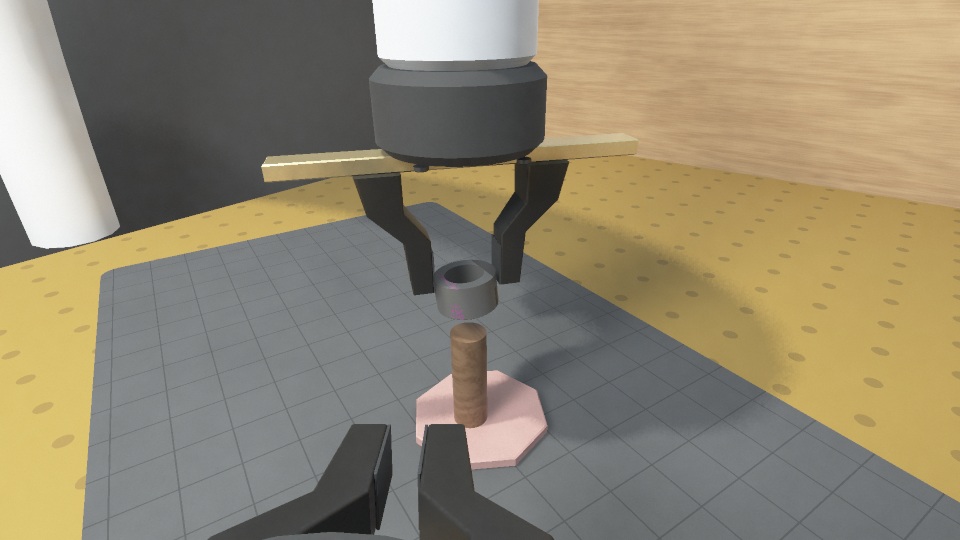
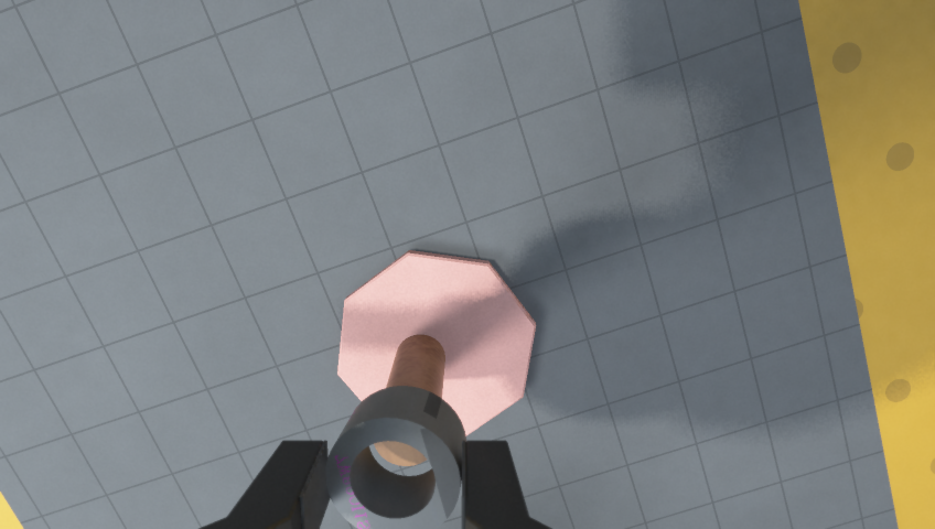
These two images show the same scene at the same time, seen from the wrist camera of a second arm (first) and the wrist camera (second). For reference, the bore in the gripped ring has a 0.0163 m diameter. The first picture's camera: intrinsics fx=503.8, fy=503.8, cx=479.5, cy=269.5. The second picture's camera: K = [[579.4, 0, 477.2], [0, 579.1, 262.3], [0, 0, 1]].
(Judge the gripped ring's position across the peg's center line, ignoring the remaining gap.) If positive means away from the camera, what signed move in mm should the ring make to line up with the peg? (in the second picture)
+5.4 mm
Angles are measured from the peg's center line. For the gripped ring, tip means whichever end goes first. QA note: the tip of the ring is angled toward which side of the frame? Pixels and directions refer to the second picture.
Right
